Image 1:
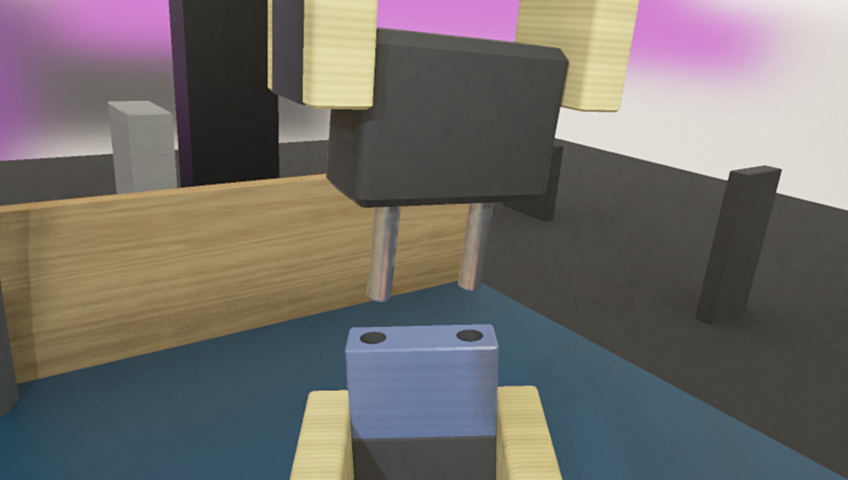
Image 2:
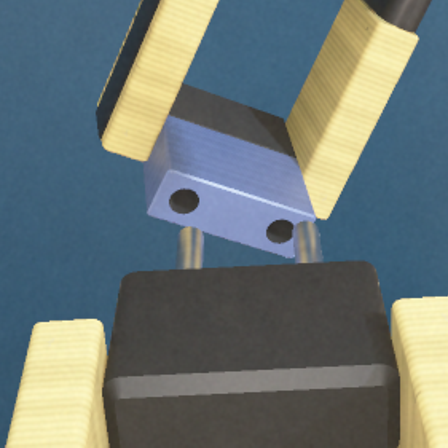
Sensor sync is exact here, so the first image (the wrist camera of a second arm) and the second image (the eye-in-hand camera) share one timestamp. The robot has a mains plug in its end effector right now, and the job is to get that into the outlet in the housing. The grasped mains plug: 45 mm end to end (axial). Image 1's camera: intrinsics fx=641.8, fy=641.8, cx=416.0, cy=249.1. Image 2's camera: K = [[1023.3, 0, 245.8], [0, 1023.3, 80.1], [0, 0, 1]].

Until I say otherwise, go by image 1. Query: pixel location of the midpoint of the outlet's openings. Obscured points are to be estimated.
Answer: (421, 336)

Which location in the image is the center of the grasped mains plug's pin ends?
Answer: (425, 292)

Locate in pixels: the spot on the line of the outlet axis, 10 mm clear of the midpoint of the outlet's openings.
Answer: (420, 289)

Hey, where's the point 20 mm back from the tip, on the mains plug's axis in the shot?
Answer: (438, 187)

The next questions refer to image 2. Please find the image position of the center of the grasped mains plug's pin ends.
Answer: (248, 233)

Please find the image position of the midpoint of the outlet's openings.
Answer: (233, 216)

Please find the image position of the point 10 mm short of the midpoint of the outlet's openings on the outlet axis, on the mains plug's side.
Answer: (240, 251)

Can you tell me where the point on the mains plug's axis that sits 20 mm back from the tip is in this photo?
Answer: (250, 307)

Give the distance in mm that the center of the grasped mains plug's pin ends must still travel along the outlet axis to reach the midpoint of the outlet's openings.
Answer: 11.4 mm

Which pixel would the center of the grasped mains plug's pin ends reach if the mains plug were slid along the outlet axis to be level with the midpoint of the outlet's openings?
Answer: (239, 194)

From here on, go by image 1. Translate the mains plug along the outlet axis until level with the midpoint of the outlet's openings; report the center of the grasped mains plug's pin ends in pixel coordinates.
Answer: (426, 347)

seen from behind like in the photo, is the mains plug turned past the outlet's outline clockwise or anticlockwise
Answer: anticlockwise

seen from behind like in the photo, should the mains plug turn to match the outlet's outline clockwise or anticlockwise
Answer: clockwise

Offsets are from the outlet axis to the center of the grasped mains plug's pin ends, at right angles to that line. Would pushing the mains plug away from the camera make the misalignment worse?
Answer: No

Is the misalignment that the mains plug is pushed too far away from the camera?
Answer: No

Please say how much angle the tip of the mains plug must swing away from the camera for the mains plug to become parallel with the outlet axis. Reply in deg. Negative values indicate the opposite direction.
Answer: 0

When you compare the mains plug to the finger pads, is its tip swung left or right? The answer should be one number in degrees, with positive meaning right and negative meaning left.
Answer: -1
